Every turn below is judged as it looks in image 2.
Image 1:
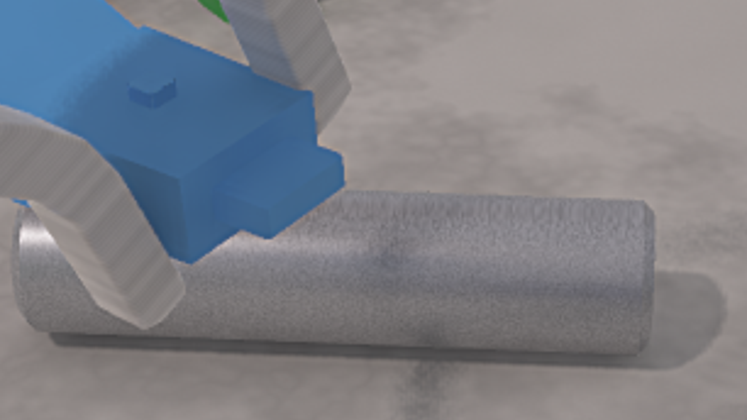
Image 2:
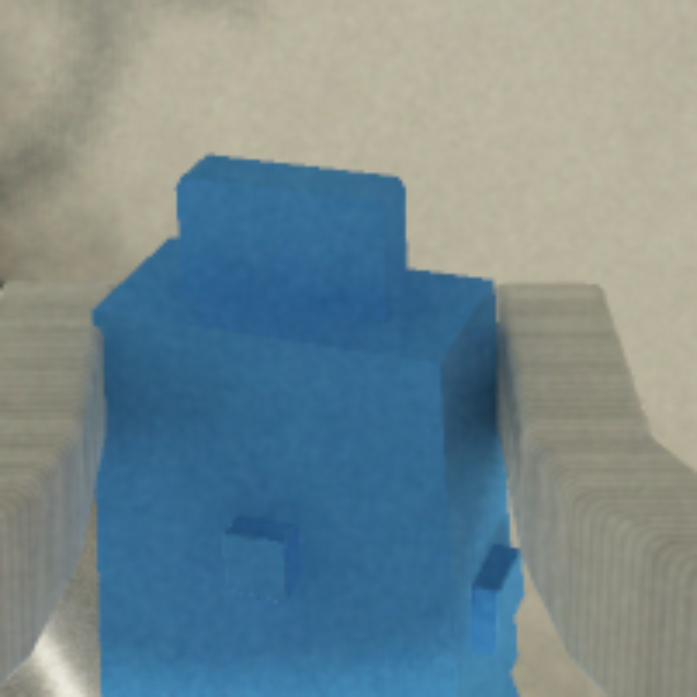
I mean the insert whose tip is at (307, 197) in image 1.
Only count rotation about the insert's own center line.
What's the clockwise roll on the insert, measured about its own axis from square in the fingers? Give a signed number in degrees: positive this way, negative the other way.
22
